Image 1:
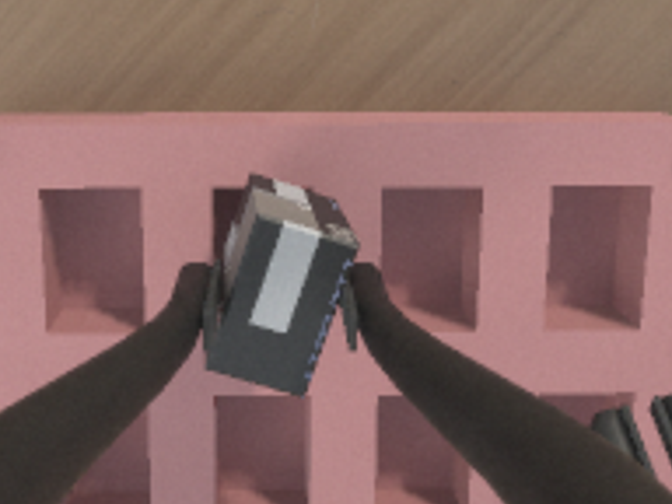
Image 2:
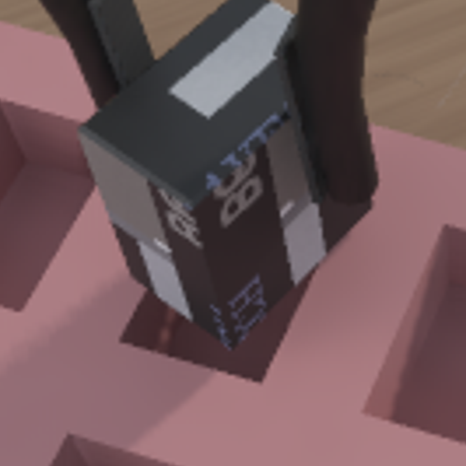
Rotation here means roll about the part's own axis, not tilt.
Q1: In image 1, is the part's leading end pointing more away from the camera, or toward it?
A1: away

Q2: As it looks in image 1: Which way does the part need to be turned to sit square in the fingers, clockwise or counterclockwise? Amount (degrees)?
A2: counterclockwise, 18.6 degrees
